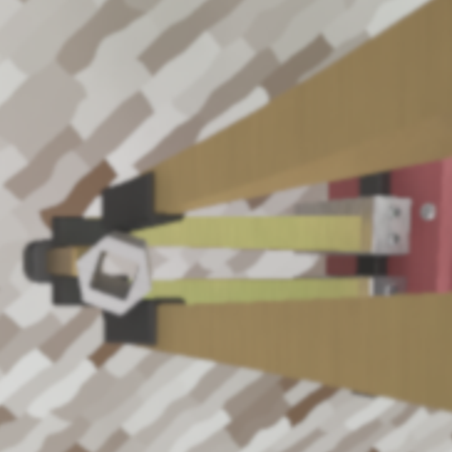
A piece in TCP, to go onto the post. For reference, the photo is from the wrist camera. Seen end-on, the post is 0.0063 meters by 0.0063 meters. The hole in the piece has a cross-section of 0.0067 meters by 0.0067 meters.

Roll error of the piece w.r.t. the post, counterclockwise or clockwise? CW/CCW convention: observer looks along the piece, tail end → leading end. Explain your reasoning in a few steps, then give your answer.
Across its leading end, its midline runs from (93, 250) to (150, 271)
Matched to the post, that would run from (92, 260) to (152, 261)
So it's rolled about 19° clockwise
Answer: Clockwise
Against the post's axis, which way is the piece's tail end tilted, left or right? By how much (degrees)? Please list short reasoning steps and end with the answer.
Leading end at (122, 260)
20 mm back along its center line: (116, 270)
If it were straight, that would be at (149, 260)
The difference has a component of 31.5 px left
At about 5.58 px/mm, that's 31.5 / 5.58 = 5.6 mm
Its tail end leans asin(5.6 / 20) = 16° that way, so its leading end points right
Answer: Left, 16°
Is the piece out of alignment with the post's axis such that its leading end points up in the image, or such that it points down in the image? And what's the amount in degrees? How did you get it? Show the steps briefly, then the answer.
Leading end at (122, 260)
20 mm back along its center line: (116, 270)
If it were straight, that would be at (149, 260)
The difference has a component of 10.2 px down in the image
At about 5.79 px/mm, that's 10.2 / 5.79 = 1.8 mm
Its tail end leans asin(1.8 / 20) = 5° that way, so its leading end points up in the image
Answer: Up, 5°
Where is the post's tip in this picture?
(88, 261)
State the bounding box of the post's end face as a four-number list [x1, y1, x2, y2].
[75, 248, 101, 274]
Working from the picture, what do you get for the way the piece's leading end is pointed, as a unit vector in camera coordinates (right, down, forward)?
[0.00, -0.19, 0.98]
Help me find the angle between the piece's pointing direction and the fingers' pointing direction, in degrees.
30°
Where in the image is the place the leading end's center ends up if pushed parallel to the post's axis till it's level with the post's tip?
(107, 261)
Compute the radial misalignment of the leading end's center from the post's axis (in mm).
4.2 mm
